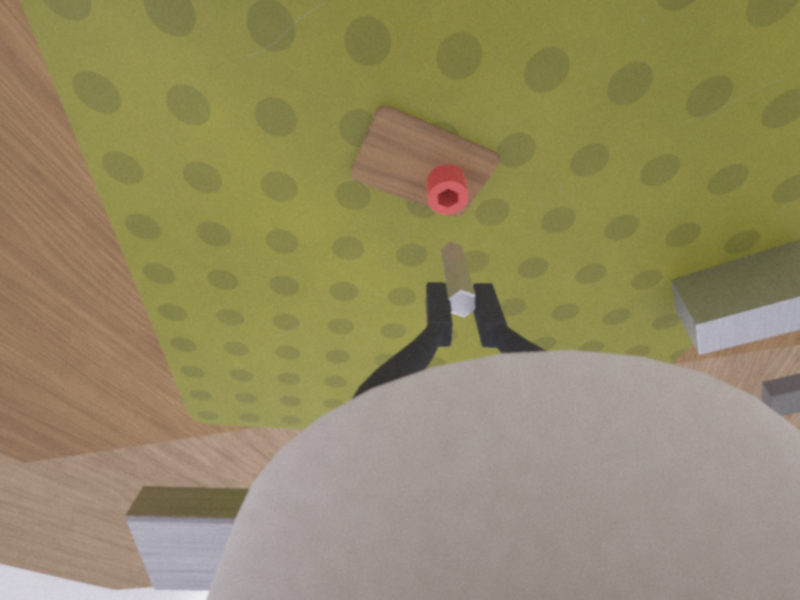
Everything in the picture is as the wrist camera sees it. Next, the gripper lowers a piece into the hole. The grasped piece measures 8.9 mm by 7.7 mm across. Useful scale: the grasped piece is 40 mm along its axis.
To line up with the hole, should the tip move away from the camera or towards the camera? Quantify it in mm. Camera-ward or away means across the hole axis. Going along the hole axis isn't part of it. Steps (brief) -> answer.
Tip at [451, 252], hole at [448, 198]
Gap along the axis ≈ 29.6 mm
Pushed straight in, it lands at [445, 202]
Its miss has a component of 3.4 px away from the camera
Scale that way ≈ 2.01 px/mm
Offset = 3.4 / 2.01 = 1.7 mm
Answer: Towards, 1.7 mm
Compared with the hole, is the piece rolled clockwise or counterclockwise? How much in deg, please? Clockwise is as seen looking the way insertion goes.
Counterclockwise, 5 deg
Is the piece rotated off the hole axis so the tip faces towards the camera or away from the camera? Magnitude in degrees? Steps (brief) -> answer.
If it were straight, the piece would be seen about 44° from end-on
It's seen about 22° from end-on
Its rear end leans 44 - 22 = 22° towards the camera, so its tip points away from the camera
Answer: Away, 22 deg
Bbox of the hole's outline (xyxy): [437, 189, 458, 207]
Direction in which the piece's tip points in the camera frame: [0.02, -0.47, 0.88]
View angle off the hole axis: 37 deg
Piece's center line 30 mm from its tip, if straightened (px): [459, 317]
